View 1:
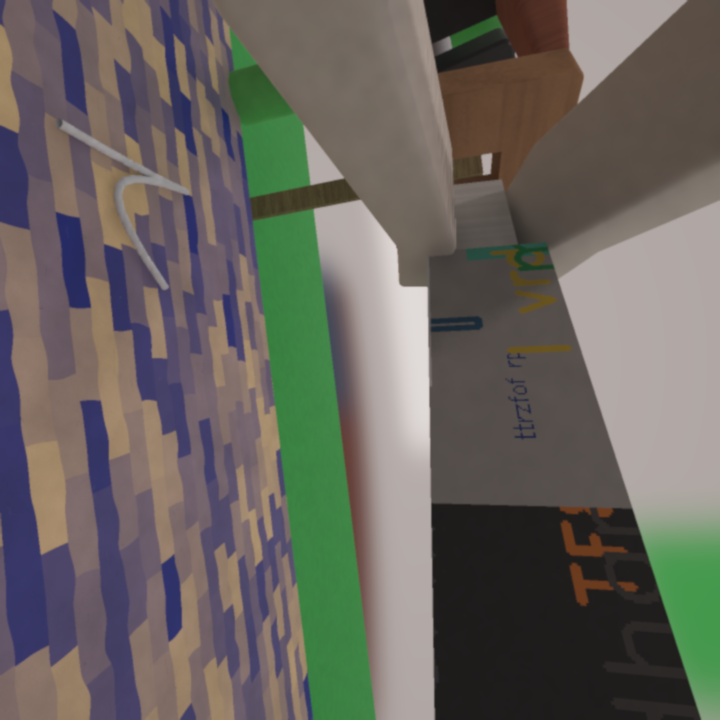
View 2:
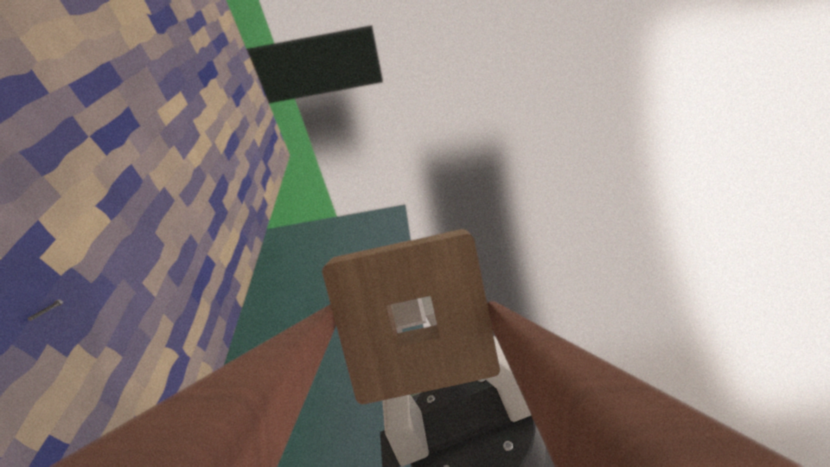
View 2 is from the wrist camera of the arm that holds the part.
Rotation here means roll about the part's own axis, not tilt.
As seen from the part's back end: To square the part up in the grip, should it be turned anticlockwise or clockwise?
Clockwise
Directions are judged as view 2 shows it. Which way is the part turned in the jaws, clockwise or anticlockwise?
Anticlockwise
